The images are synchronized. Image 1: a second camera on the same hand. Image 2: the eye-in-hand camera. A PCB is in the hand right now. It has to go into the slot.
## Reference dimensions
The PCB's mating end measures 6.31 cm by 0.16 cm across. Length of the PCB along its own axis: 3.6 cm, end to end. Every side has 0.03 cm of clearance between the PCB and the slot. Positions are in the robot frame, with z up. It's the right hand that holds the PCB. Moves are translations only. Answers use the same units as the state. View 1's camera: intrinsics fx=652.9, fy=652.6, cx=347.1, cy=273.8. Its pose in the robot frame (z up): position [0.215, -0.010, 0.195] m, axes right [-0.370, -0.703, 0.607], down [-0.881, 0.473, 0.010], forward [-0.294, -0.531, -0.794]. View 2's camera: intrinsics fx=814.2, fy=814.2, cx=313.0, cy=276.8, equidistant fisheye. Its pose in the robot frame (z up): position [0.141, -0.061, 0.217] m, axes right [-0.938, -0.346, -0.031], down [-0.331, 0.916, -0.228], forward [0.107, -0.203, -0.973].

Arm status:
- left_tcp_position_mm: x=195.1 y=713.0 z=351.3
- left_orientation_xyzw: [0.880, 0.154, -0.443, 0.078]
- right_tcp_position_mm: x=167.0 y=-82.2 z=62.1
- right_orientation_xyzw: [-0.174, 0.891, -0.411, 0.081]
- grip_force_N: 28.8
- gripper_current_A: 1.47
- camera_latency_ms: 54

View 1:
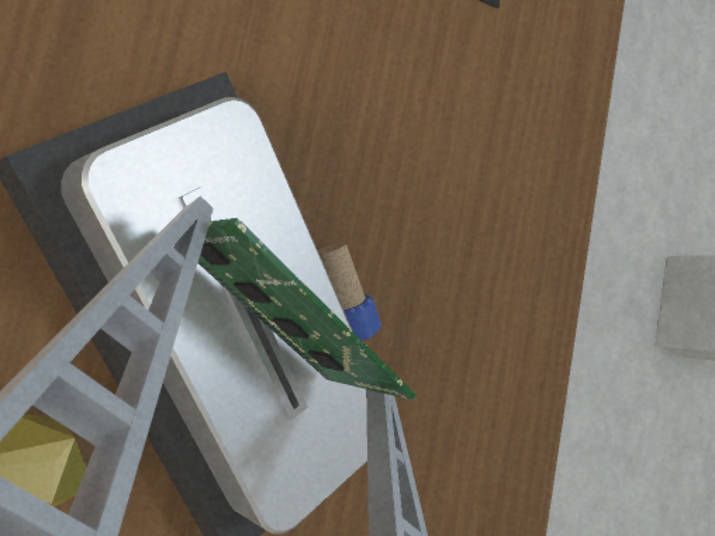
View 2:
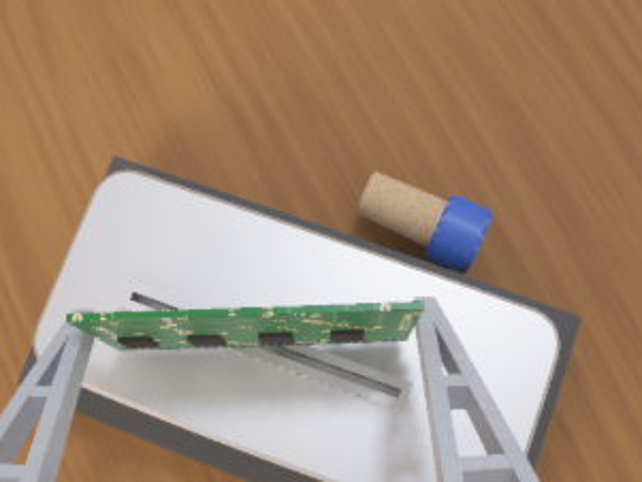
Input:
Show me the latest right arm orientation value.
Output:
[-0.174, 0.891, -0.411, 0.081]
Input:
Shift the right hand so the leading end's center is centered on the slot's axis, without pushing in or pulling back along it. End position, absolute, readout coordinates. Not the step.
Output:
x=166.9 y=-82.3 z=62.1
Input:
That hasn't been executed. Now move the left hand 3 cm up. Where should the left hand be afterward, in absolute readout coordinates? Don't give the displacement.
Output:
x=195.1 y=713.0 z=381.3
